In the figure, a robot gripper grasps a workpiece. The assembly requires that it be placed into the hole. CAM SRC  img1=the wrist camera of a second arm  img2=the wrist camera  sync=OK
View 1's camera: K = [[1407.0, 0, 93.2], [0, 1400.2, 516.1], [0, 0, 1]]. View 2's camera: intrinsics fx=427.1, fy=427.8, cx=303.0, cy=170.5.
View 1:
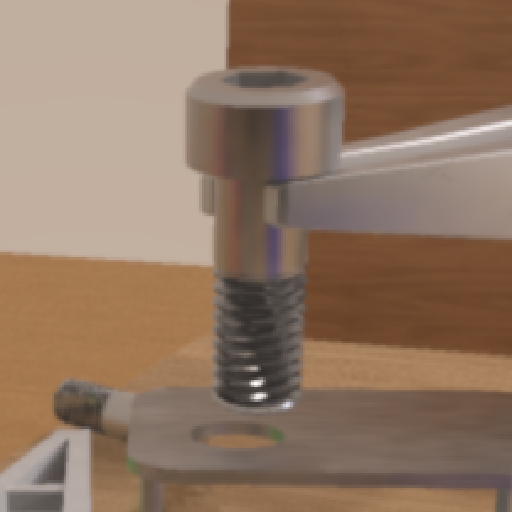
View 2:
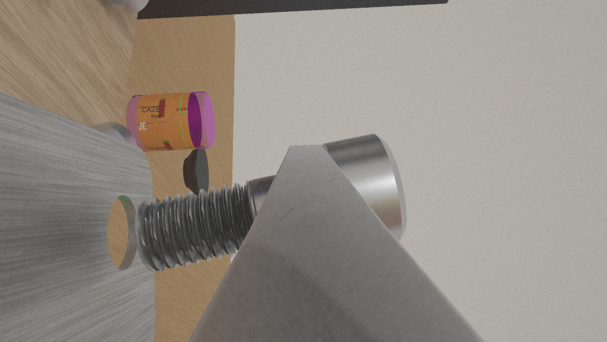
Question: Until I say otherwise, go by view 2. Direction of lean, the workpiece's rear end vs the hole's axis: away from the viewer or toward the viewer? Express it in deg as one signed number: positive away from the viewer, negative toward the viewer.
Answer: 1

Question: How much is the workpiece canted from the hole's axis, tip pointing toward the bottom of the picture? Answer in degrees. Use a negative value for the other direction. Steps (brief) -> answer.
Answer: Tip at [147, 237]
50 mm back along its center line: [327, 200]
If it were straight, that would be at [331, 226]
The difference has a component of 27.1 px toward the top of the picture
At about 3.67 px/mm, that's 27.1 / 3.67 = 7.4 mm
Its rear end leans asin(7.4 / 50) = 9° that way, so its tip points toward the bottom of the picture
So: 9

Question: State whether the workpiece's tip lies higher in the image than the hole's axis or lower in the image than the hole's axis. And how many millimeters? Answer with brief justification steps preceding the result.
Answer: Tip at [147, 237], hole at [124, 232]
Gap along the axis ≈ 8.0 mm
Pushed straight in, it lands at [118, 238]
Its miss has a component of 6.0 px toward the bottom of the picture
Scale that way ≈ 3.66 px/mm
Offset = 6.0 / 3.66 = 1.6 mm
So: Lower, 1.6 mm

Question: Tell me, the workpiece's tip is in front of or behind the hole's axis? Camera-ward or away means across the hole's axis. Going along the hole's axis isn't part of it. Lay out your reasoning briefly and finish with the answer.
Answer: View 2: tip at [147, 237], hole at [124, 232]
View 1: tip at [256, 397], hole at [236, 434]
Let g be the gap along the axis, d the offset away from view 2's camera, and s the offset downward in view 2
s ≈ 1.7 mm
In view 2 it looks 5.8 mm out along the axis: 0.92 g + 0.38 d = 5.8
In view 1 it looks 4.0 mm across the axis (right is positive): -1.0 d - 0.02 s = 4.0
Solving: g = 8.0 mm, d = -4.0 mm
So: In front
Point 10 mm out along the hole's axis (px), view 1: [238, 390]
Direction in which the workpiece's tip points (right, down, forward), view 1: [0.03, 0.88, 0.47]
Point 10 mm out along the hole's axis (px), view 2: [159, 230]
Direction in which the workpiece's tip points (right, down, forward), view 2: [-0.98, 0.20, -0.04]
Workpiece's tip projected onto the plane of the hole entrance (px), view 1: [255, 432]

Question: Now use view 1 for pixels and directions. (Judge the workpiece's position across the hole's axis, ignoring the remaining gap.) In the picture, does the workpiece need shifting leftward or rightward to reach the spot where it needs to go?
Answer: It needs shifting leftward.
